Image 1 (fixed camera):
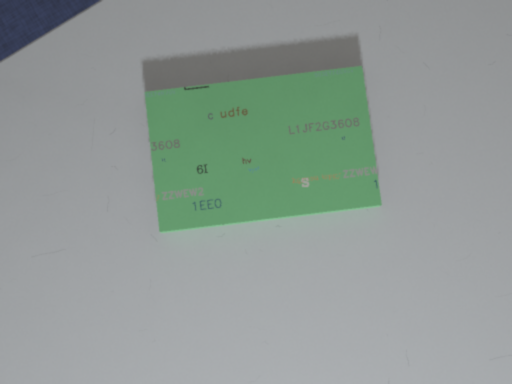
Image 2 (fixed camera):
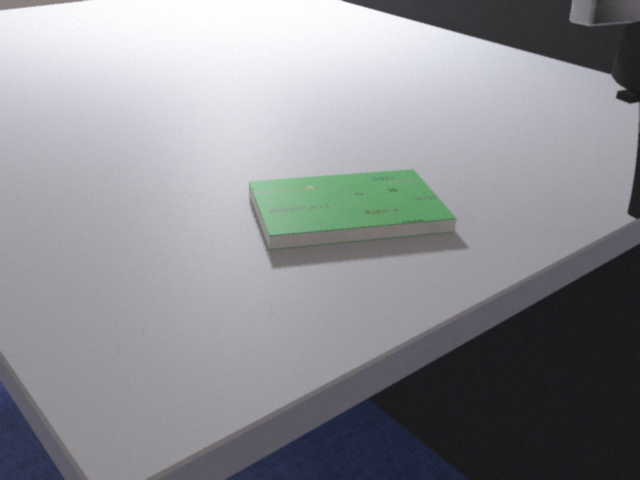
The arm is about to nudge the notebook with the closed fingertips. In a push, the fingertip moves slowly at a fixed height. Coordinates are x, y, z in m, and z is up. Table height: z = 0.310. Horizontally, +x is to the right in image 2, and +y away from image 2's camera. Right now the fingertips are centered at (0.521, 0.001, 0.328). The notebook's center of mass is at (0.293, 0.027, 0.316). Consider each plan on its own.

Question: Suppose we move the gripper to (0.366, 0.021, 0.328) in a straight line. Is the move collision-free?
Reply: Yes

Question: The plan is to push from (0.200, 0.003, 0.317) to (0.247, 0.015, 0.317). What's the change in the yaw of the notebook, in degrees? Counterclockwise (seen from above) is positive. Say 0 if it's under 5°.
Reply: 0

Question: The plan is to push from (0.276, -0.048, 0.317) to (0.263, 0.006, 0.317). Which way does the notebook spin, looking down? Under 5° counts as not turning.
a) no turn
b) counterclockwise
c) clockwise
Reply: c

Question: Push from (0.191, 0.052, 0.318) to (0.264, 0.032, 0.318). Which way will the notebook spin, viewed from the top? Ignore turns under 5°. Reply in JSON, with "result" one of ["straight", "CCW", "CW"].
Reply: {"result": "straight"}

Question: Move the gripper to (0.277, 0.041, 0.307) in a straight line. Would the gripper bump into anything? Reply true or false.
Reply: true

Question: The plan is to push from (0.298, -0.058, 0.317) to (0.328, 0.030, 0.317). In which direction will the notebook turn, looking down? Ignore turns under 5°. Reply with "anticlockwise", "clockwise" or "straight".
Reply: anticlockwise

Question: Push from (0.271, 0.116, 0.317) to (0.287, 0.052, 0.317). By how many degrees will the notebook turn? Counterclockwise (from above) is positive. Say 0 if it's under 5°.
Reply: 0

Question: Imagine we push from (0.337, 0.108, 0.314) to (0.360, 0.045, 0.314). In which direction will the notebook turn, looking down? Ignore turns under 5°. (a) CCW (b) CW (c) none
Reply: b

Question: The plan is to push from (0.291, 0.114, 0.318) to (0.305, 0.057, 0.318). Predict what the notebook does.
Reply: It slides, and turns clockwise by about 10° (seen from above).

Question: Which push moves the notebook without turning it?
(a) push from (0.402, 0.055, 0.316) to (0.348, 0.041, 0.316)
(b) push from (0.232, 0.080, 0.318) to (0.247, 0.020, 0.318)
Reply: (a)

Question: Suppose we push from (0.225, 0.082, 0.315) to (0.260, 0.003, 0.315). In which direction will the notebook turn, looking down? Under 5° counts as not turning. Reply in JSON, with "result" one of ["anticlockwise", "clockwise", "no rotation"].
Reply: {"result": "anticlockwise"}

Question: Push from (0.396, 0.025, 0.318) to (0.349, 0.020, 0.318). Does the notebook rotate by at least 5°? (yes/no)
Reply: no

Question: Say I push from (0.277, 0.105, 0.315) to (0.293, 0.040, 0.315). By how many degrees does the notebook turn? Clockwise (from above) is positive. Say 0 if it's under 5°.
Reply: 0

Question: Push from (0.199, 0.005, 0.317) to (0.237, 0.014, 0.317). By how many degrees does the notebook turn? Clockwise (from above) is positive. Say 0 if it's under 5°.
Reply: 0
